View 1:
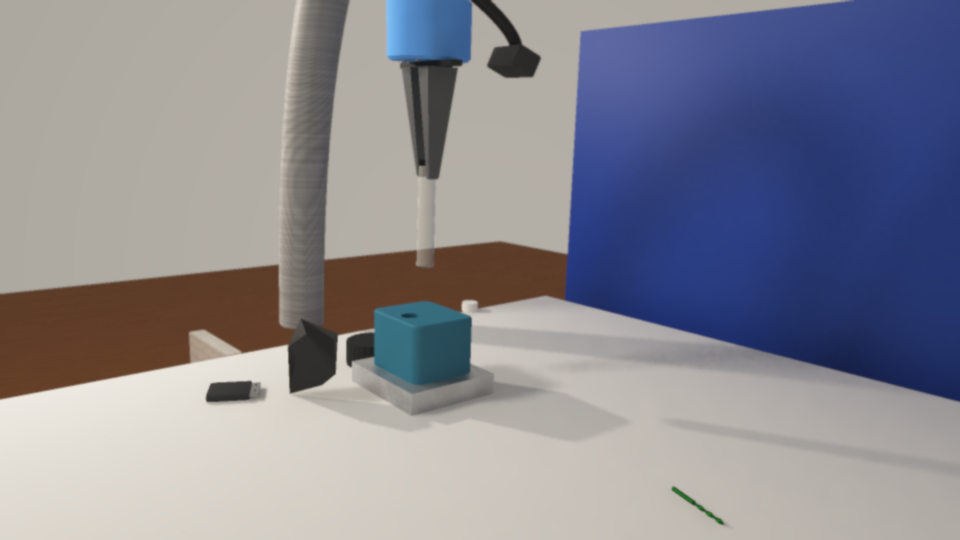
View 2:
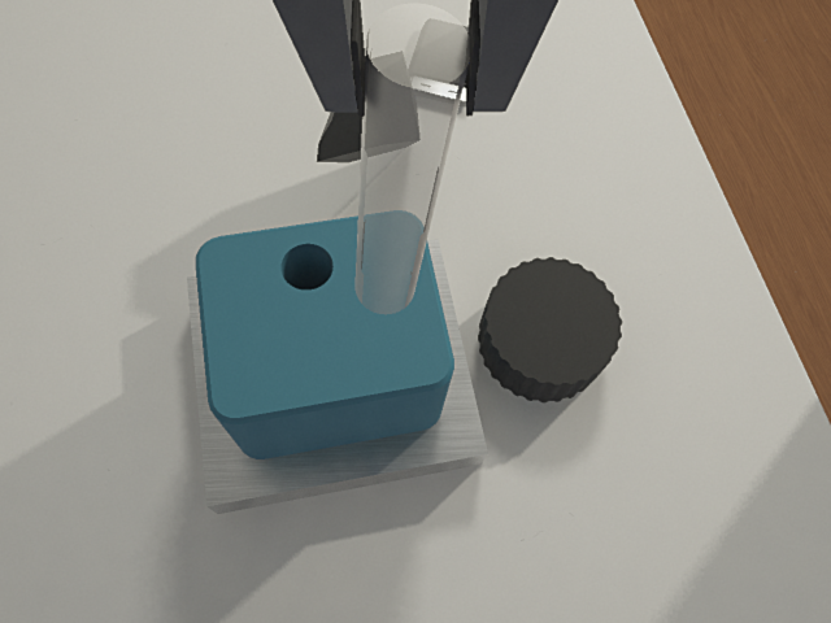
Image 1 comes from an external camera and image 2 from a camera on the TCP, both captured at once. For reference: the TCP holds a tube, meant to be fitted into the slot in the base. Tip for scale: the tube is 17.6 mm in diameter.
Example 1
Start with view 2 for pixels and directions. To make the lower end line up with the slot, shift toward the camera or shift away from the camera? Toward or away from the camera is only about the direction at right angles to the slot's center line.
away
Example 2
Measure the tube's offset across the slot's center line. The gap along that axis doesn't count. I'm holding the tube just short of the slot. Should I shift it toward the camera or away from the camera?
I should shift it away from the camera.
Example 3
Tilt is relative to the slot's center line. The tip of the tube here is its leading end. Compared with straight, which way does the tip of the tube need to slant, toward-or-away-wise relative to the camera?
Toward the camera
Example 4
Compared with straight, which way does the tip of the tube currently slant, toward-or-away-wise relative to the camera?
Away from the camera
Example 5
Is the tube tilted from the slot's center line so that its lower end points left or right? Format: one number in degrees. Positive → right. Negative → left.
-3
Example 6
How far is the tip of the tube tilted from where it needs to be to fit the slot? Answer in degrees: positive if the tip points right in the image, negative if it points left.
-3°
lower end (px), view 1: (425, 266)
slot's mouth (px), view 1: (410, 315)
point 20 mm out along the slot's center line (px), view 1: (410, 296)
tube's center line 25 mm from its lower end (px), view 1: (425, 242)
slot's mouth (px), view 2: (307, 266)
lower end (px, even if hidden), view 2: (384, 287)
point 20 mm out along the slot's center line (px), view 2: (301, 240)
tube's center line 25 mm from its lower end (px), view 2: (390, 251)
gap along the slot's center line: 43.8 mm
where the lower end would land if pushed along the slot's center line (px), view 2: (384, 339)
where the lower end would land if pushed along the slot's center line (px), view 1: (424, 306)
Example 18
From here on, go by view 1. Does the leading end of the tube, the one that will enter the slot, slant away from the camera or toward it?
toward
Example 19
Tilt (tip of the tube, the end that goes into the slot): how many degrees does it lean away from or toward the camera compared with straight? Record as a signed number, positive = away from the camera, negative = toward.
-3°
